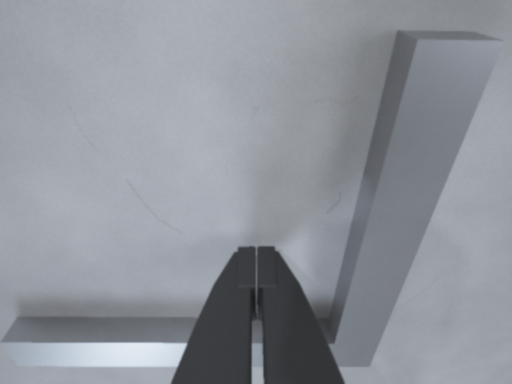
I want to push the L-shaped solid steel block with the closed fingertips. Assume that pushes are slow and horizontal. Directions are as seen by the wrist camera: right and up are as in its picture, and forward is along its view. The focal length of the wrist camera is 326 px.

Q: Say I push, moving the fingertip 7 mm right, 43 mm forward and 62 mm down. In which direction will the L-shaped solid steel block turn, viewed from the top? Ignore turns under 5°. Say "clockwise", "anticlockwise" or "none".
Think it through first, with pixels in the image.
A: The push goes from (256, 263) to (269, 368).
In the image, it goes mostly down.
The center of mass is at (262, 301).
The push's line passes through the center of mass.
Pushing down, through the center of mass, slides it with almost no turn.
Answer: none
